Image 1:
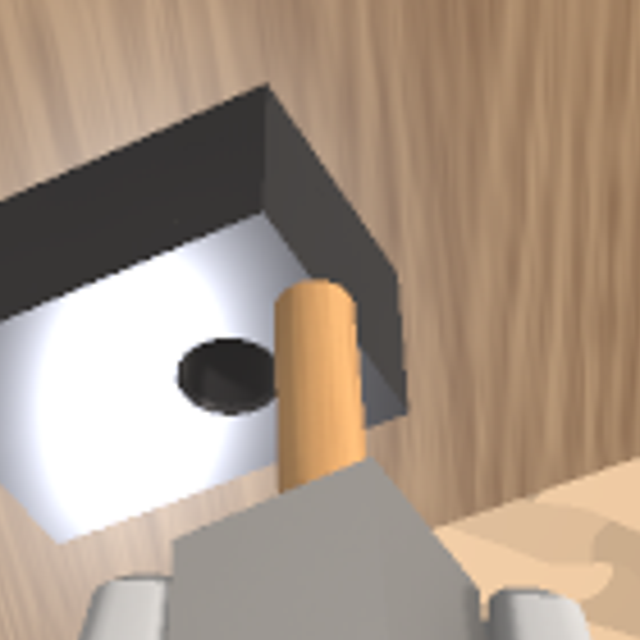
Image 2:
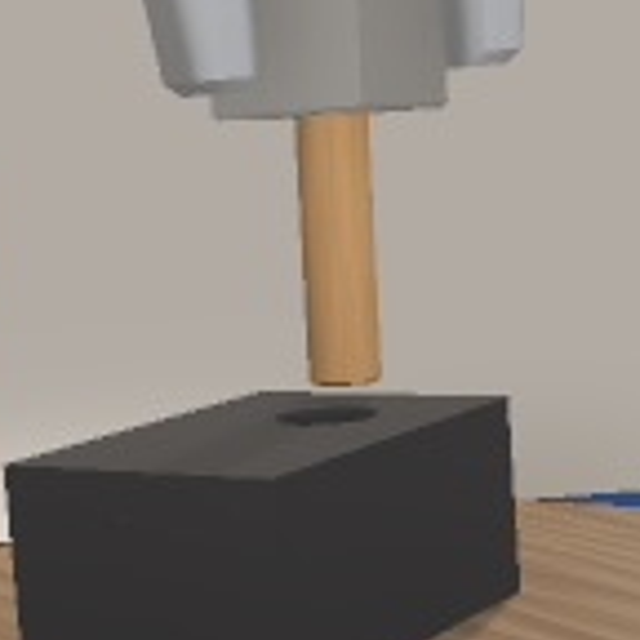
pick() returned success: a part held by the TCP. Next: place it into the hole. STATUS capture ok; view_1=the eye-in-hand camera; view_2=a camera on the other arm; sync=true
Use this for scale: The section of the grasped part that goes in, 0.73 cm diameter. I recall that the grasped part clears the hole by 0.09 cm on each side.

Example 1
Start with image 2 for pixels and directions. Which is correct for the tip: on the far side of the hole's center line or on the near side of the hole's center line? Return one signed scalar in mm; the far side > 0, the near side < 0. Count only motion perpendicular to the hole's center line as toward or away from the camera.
13

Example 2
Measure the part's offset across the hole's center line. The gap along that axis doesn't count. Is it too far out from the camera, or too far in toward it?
Too far out from the camera, 13 mm.
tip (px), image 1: (313, 307)
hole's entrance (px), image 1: (230, 377)
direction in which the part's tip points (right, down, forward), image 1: [-0.02, -0.49, 0.87]
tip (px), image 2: (345, 382)
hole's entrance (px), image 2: (326, 415)
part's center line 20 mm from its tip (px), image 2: (334, 183)
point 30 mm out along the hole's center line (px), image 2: (302, 97)
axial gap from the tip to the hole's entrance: 1 mm
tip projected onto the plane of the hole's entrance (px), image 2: (346, 394)
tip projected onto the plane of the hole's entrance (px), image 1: (313, 297)
